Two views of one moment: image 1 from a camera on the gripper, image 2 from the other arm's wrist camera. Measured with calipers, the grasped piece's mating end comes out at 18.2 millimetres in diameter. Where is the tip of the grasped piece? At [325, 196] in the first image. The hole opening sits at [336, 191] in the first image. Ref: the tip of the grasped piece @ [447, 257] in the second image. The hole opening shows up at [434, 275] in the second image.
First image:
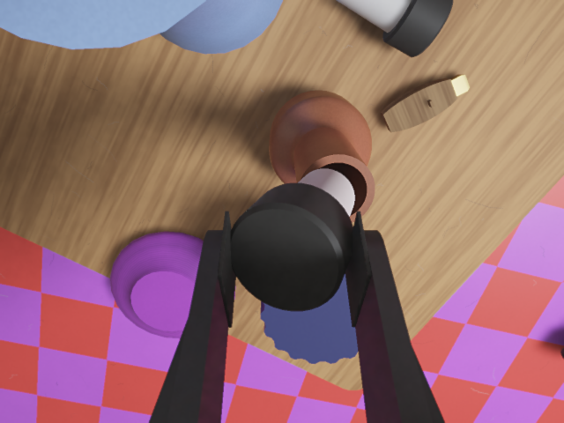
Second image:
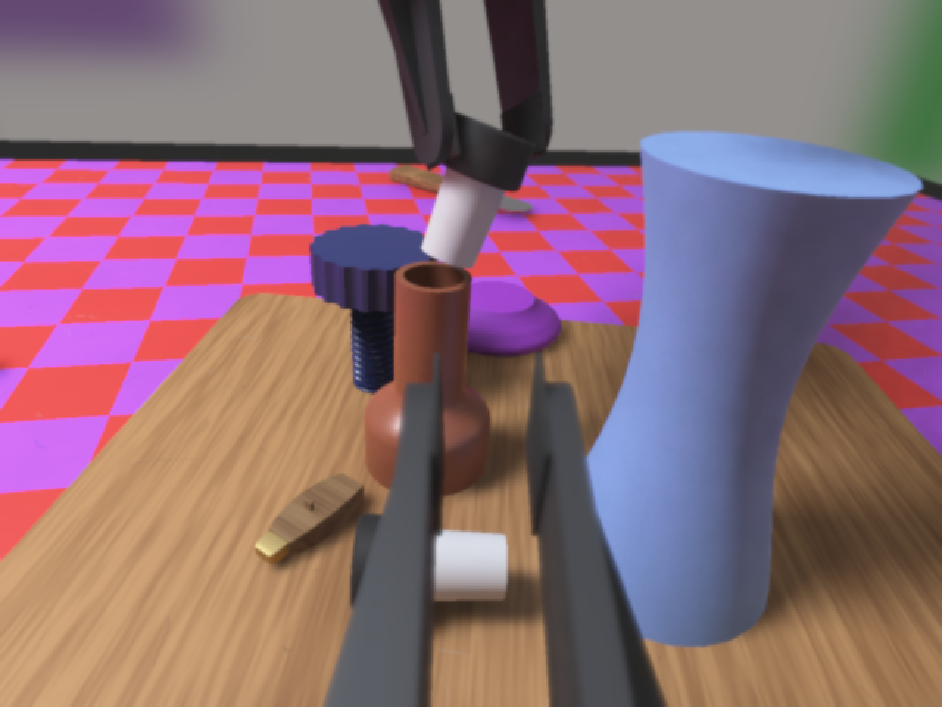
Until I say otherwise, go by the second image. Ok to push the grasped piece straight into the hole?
Not yet. Swing the grasped piece's rear end 17° left and 9° towards the camera, pivoting on its leading end. Move the grasped piece 3.9 mm left and 1.1 mm towards the camera. Then slide it straight in.
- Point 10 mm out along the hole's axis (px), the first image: [341, 204]
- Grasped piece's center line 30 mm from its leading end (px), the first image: [295, 242]
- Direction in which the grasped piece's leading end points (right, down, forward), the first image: [0.32, -0.37, 0.87]
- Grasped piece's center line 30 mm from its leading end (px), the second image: [483, 160]
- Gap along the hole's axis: 5.9 mm
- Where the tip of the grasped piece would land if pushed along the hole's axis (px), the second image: [446, 275]
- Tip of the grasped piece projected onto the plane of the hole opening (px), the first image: [323, 189]
